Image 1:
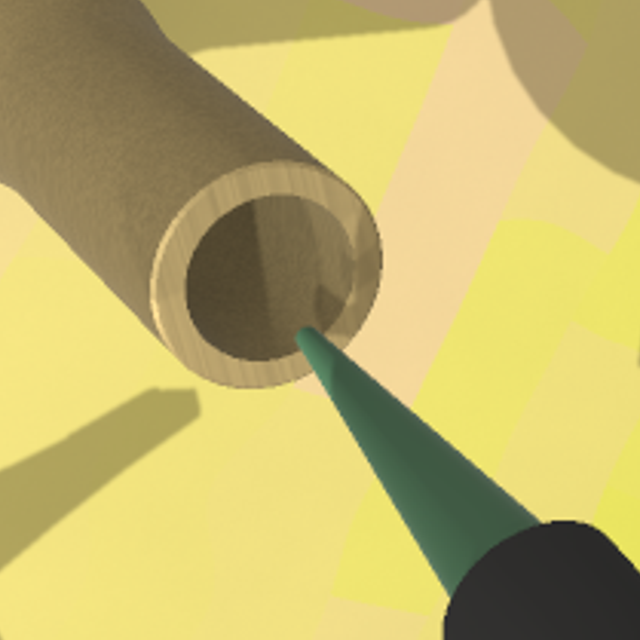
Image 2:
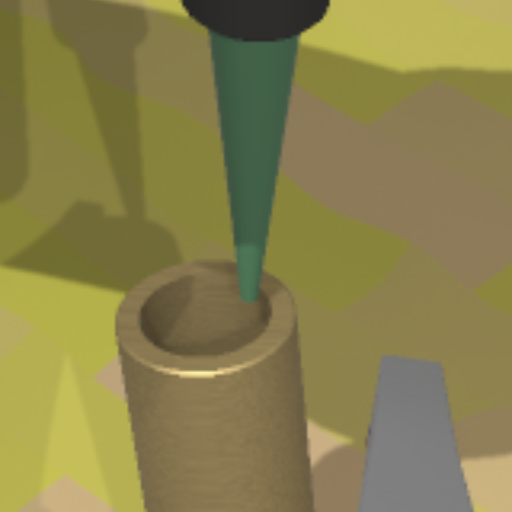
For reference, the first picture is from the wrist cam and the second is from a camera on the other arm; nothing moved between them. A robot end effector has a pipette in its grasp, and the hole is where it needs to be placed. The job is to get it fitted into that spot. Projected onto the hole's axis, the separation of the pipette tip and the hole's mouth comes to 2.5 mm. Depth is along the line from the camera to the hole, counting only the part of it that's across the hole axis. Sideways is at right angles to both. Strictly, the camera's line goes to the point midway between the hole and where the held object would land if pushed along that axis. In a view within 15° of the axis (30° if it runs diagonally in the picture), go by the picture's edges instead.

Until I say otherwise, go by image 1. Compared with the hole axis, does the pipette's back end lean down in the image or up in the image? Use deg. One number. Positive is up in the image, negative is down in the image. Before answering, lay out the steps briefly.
Tip at (306, 336)
50 mm back along its center line: (557, 632)
If it were straight, that would be at (564, 577)
The difference has a component of 46.2 px down in the image
At about 12.08 px/mm, that's 46.2 / 12.08 = 3.8 mm
Its back end leans asin(3.8 / 50) = 4° that way, so its tip points up in the image
=> -4
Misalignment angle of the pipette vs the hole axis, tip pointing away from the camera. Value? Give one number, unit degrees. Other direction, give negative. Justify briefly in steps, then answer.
If it were straight, the pipette would be seen about 34° from end-on
It's seen about 39° from end-on
Its back end leans 39 - 34 = 5° away from the camera, so its tip points toward the camera
=> -5
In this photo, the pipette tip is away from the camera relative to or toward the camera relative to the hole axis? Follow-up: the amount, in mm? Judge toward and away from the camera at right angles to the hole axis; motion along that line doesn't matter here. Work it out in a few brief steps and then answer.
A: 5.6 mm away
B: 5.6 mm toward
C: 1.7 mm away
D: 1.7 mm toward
Image 1: tip at (306, 336), hole at (271, 279)
Image 2: tip at (249, 296), hole at (205, 314)
Let g be the gap along the axis, d the offset away from image 1's camera, and s the offset downward in image 1
s ≈ 1.8 mm
In image 1 it looks 6.1 mm out along the axis: 0.54 g + 0.84 d - 0.01 s = 6.1
In image 2 it looks 1.7 mm out along the axis: 0.78 g + 0.14 d - 0.61 s = 1.7
Solving: g = 2.6 mm, d = 5.6 mm
=> A
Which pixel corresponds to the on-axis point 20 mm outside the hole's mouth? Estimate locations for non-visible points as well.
(363, 363)
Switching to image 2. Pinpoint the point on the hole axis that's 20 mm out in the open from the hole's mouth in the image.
(189, 189)
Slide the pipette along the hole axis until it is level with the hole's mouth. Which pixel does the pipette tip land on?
(250, 311)
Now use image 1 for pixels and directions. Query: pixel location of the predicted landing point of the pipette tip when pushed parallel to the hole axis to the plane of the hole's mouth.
(295, 326)
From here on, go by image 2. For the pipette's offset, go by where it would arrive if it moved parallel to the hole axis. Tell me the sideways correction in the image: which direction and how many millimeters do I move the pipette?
Left, 5.9 mm
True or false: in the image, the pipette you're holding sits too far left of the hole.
False
